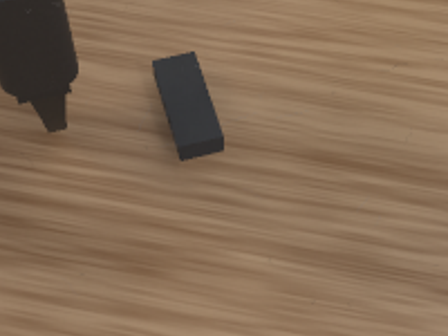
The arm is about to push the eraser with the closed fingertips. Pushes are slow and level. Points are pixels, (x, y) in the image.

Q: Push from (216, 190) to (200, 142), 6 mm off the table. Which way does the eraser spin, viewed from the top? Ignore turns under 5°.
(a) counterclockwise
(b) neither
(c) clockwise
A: b
